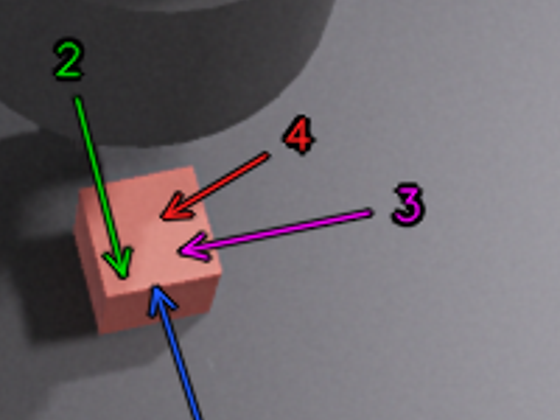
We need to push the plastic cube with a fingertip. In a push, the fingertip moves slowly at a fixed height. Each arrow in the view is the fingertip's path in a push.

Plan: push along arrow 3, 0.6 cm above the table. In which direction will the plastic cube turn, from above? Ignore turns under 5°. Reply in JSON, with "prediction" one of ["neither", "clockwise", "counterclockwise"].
{"prediction": "neither"}
